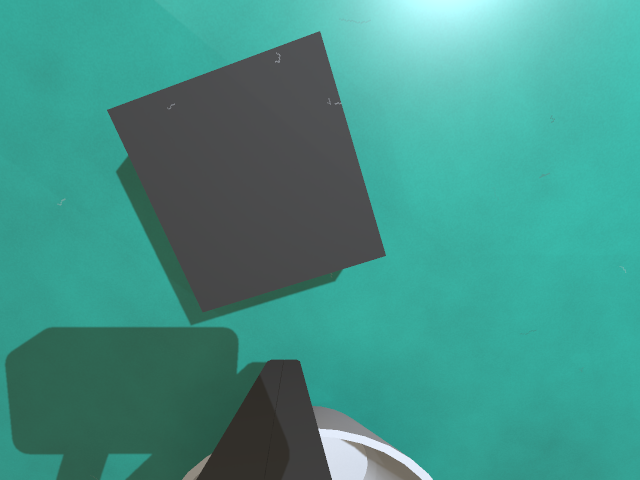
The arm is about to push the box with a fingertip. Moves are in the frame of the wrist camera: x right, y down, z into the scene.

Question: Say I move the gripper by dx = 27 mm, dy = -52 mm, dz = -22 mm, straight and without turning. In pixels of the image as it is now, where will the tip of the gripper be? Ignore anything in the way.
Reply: [360, 227]

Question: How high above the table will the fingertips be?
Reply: 34 mm

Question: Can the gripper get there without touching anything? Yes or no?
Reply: No

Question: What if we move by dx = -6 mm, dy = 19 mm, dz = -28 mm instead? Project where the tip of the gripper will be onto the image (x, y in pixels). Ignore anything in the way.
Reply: [257, 454]

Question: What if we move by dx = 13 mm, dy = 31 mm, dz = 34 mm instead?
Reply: [318, 403]
